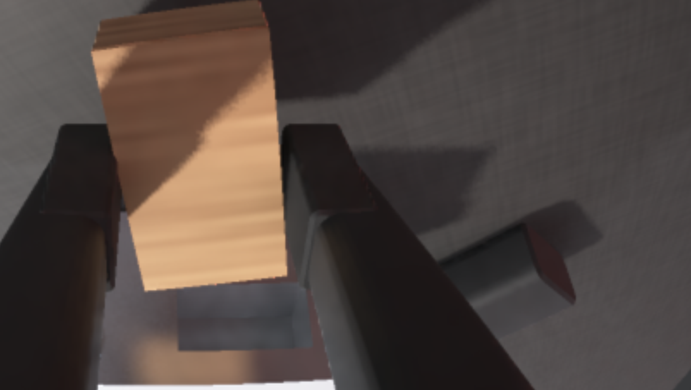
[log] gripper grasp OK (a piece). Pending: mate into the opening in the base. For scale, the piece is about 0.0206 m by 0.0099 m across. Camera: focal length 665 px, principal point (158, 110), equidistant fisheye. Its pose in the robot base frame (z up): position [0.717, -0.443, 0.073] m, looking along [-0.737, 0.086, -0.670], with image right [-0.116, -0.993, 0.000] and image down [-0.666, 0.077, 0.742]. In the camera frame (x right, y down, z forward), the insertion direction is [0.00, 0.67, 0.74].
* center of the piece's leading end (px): (214, 262)
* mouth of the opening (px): (244, 316)
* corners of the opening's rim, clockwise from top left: (176, 284), (305, 282), (313, 347), (178, 351)
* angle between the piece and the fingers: 90°
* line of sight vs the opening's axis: 25°
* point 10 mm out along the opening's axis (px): (250, 291)
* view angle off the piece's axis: 49°
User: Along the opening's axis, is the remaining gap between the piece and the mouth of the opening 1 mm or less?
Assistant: no
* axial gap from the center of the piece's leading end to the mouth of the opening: 22 mm
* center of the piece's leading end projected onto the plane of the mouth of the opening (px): (205, 322)
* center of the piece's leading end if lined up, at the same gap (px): (259, 256)
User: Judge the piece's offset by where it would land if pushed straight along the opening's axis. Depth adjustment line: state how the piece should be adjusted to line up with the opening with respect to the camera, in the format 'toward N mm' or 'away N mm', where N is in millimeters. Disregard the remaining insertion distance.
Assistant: away 3 mm
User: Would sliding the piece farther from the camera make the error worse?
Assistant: No
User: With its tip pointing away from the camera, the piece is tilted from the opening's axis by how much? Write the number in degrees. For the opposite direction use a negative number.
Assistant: -17
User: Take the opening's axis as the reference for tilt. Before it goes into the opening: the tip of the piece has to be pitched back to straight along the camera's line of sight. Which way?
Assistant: Away from the lens
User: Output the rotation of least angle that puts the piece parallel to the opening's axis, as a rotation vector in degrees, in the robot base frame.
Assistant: [-2, -20, -9]
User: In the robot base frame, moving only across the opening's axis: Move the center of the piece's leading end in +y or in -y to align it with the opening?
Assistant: -y
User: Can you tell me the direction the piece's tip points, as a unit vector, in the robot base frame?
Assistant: [-0.94, -0.05, 0.34]
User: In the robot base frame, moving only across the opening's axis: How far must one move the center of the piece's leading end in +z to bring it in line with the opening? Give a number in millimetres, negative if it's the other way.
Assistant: -1
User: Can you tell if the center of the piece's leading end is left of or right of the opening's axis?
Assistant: left
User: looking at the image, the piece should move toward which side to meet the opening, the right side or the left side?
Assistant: the right side
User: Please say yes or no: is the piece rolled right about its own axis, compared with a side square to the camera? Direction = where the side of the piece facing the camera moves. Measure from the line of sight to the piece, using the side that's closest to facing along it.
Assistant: no
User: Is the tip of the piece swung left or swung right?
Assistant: It's swung right.
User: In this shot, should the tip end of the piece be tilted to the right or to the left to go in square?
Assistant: It should be tilted to the left.
